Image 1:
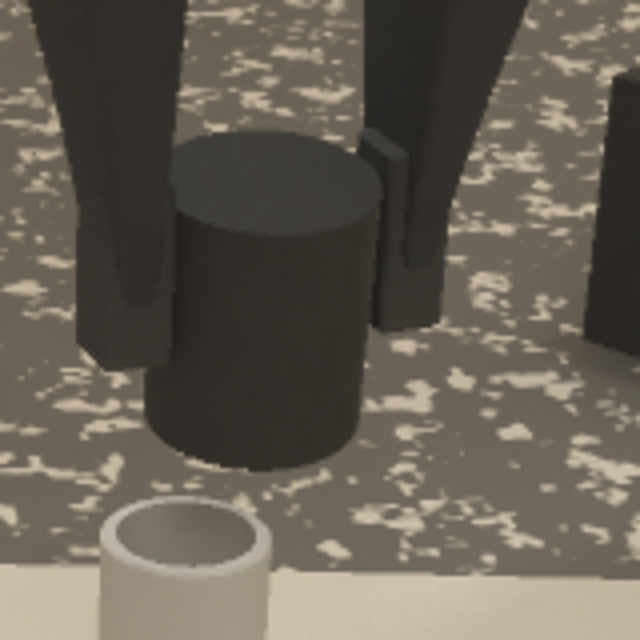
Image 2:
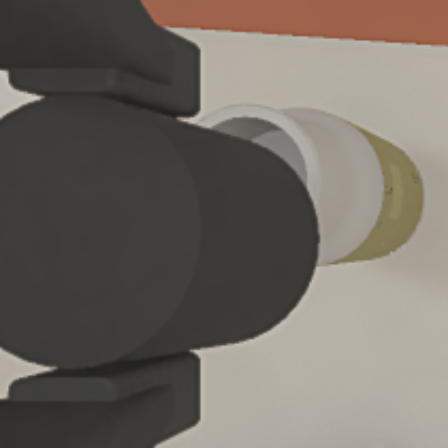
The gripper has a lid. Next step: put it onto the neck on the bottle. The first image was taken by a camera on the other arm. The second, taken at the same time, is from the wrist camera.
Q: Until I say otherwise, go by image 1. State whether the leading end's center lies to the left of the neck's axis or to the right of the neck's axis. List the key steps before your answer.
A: Leading end at (251, 413), neck at (186, 533)
Gap along the axis ≈ 14.2 mm
Pushed straight on, it lands at (245, 518)
Its miss has a component of 58.7 px to the right
Scale that way ≈ 8.1 px/mm
Offset = 58.7 / 8.1 = 7.2 mm
Answer: Right

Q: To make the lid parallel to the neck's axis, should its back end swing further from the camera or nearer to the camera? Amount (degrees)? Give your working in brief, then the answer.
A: If it were straight, the lid would be seen about 65° from end-on
It's seen about 58° from end-on
Its back end leans 65 - 58 = 7° nearer to the camera, so its leading end points further from the camera
Answer: 7 degrees further

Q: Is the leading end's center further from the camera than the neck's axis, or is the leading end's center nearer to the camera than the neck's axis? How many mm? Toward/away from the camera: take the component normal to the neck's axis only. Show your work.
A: Image 1: leading end at (251, 413), neck at (186, 533)
Image 2: leading end at (219, 240), neck at (245, 178)
Let g be the gap along the axis, d the offset away from image 1's camera, and s the offset to the right in image 1
s ≈ 7.3 mm
In image 1 it looks 14.9 mm out along the axis: 0.89 g + 0.46 d - 0.01 s = 14.9
In image 2 it looks 1.8 mm out along the axis: 0.31 g - 0.92 d + 0.25 s = 1.8
Solving: g = 14.3 mm, d = 4.9 mm
Answer: 4.9 mm further
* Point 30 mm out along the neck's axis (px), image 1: (195, 306)
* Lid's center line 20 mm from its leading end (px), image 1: (261, 268)
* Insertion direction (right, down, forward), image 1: [-0.05, 0.86, 0.51]
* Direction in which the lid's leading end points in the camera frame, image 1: [-0.06, 0.79, 0.60]
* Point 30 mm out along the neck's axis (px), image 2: (157, 163)
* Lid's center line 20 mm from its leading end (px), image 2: (134, 234)
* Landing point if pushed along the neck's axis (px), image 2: (255, 240)

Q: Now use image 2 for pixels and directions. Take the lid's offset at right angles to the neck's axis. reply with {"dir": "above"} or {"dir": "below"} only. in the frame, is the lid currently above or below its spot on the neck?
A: {"dir": "below"}

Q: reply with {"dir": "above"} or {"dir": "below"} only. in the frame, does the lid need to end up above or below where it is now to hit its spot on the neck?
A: {"dir": "above"}

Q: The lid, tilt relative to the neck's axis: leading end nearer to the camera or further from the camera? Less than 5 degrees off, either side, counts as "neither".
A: Nearer

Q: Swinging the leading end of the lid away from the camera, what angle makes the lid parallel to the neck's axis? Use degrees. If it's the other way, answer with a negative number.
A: 6
